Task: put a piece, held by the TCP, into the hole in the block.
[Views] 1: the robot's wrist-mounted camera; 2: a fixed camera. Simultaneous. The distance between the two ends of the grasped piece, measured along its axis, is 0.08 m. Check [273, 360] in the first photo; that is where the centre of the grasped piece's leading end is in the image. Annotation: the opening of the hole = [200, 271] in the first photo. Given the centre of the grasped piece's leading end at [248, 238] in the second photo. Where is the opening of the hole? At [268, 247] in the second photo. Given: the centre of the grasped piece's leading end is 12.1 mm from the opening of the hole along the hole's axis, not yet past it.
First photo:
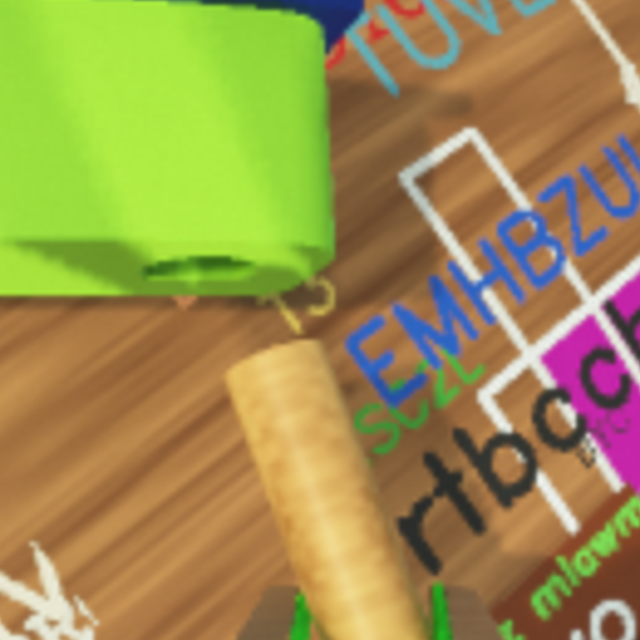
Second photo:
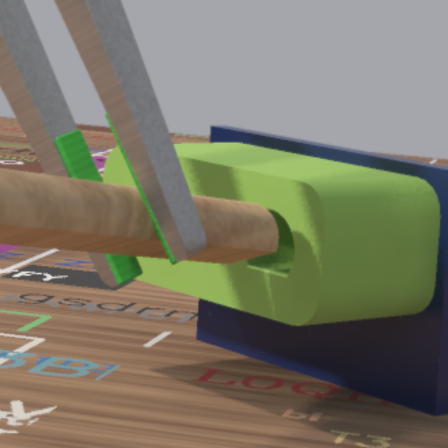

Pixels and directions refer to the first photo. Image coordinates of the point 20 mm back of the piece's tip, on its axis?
[329, 512]
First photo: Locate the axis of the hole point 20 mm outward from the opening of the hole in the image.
[206, 428]
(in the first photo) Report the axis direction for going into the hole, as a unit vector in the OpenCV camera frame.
[-0.05, -1.00, 0.04]
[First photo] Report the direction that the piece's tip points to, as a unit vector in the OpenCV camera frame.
[-0.35, -0.93, 0.09]
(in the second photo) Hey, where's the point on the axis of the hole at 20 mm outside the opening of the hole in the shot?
[186, 253]
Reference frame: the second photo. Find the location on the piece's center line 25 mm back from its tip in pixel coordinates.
[170, 229]
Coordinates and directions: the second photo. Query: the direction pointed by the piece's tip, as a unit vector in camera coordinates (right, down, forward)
[0.55, 0.14, 0.83]
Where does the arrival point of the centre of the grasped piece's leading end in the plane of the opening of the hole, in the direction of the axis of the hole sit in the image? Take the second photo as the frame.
[297, 235]
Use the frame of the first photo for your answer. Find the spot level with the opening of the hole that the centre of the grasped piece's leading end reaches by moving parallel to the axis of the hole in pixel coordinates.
[269, 265]
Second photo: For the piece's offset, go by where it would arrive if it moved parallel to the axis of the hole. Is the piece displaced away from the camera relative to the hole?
No
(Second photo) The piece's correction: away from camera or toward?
Away from the camera.
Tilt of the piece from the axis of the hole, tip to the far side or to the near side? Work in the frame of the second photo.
Far side
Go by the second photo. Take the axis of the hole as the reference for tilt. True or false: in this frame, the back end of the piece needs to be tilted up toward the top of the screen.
False
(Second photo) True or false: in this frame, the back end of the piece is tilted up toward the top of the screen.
True
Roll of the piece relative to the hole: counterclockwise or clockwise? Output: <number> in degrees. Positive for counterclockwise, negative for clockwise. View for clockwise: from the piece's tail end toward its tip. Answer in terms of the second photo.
+22
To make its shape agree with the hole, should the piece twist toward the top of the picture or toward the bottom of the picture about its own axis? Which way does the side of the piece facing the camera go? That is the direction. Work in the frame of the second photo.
Down
